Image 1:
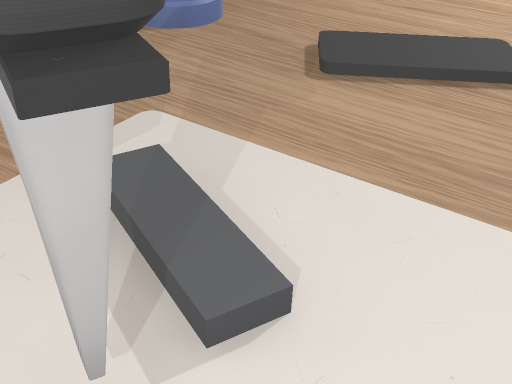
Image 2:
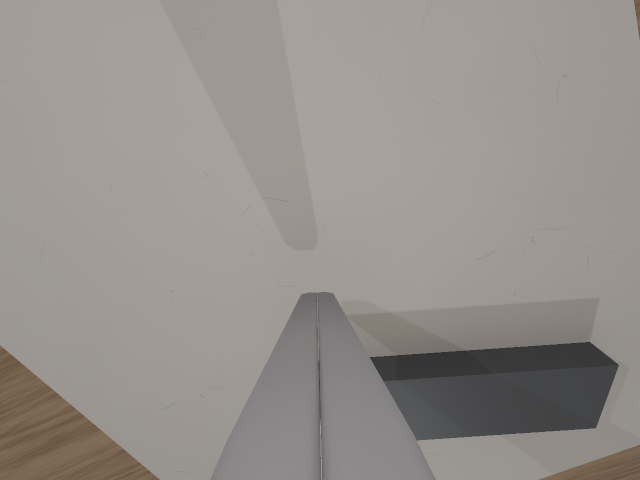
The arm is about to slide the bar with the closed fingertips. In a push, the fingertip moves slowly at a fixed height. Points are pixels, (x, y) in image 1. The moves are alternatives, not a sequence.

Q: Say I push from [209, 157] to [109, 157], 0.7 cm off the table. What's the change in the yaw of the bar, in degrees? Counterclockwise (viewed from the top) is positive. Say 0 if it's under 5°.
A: 17

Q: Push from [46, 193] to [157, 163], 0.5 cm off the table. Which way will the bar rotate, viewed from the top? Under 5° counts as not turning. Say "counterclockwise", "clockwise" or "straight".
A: clockwise

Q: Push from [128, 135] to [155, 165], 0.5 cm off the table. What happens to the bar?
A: It slides along with almost no turn.
